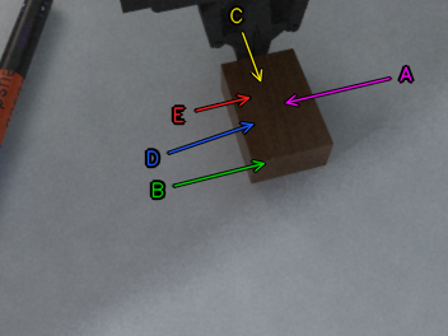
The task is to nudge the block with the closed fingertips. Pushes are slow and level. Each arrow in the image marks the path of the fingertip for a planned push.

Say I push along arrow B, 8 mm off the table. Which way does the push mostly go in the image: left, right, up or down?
right

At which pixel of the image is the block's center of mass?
[272, 113]

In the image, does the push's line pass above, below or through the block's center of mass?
Below it

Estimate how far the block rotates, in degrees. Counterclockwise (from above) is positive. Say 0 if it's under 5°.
32
